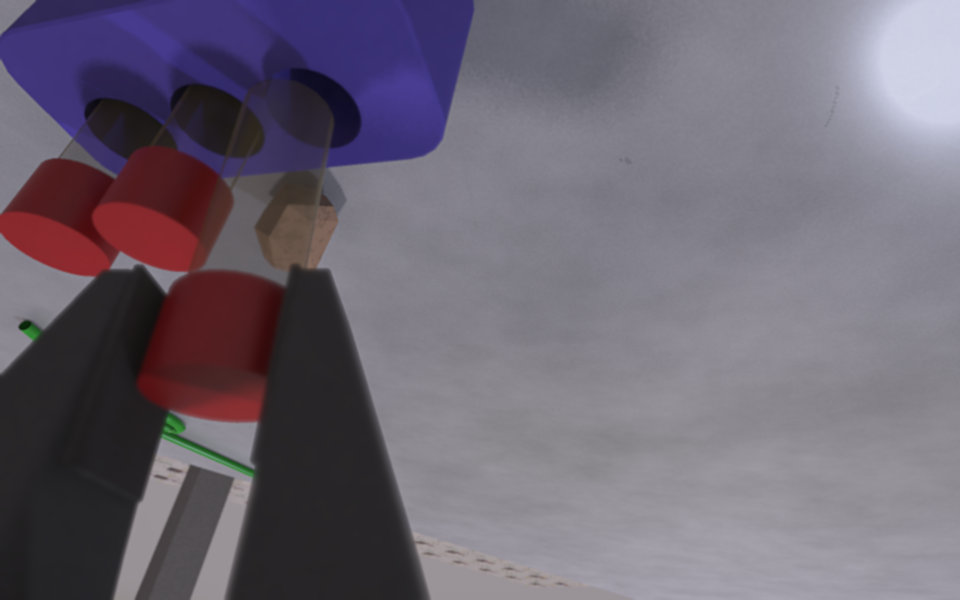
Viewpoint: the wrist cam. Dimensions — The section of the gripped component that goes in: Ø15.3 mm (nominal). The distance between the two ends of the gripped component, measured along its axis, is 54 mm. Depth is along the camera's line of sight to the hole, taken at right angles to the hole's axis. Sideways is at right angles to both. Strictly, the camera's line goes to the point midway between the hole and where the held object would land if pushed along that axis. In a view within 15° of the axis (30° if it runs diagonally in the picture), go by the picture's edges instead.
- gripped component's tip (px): (290, 112)
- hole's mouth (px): (313, 110)
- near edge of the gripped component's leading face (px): (302, 84)
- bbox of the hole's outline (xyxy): [264, 67, 361, 148]
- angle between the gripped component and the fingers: 0°
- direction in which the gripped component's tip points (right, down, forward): [-0.01, -0.84, 0.54]
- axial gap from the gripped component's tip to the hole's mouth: 6.3 mm
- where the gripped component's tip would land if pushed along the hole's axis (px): (300, 90)
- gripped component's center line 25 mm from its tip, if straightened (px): (239, 217)
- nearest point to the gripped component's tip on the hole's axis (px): (303, 133)

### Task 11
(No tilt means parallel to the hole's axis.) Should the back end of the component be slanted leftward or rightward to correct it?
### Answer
It should be slanted leftward.

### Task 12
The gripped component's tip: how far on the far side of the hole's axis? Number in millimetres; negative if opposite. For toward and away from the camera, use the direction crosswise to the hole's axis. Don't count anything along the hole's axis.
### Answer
-3.1

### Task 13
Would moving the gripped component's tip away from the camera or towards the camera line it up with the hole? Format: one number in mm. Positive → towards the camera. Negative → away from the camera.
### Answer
-3.1
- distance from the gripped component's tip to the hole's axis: 4.6 mm
